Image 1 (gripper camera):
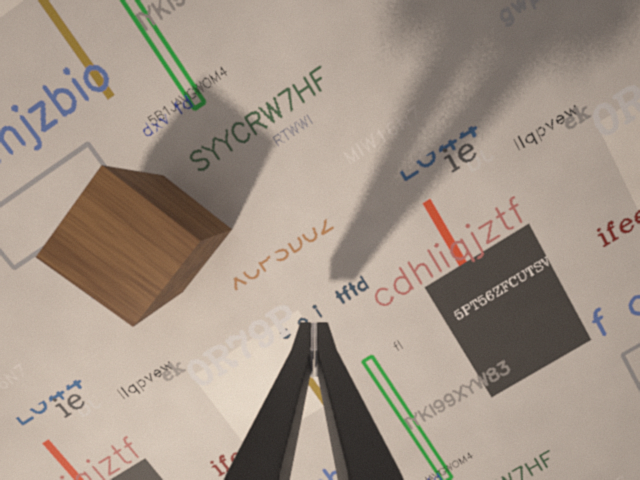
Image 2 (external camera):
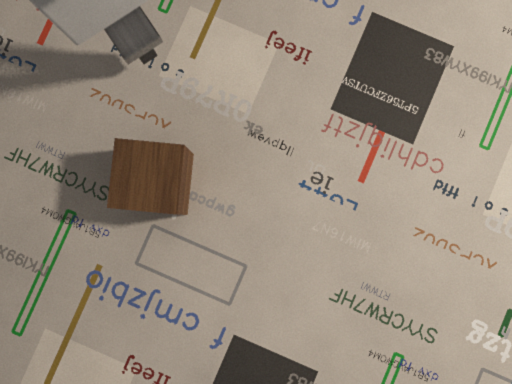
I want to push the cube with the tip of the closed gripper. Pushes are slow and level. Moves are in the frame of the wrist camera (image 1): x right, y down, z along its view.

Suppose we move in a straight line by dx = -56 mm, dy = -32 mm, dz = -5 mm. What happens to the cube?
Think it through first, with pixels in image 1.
The push goes from (314, 333) to (171, 256).
In image 1, it goes mostly left.
The center of mass is at (150, 241). Projected to the push's height, it's at (145, 242).
The push's line passes through the center of mass.
Pushing left, through the center of mass, slides it with almost no turn.
Answer: It slides along with almost no turn.

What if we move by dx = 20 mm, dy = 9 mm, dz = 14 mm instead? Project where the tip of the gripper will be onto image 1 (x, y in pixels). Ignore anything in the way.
(357, 343)

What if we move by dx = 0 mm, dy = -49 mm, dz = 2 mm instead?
(314, 215)

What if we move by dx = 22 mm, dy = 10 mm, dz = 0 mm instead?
(368, 358)

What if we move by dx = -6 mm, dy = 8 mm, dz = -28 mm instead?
(292, 387)
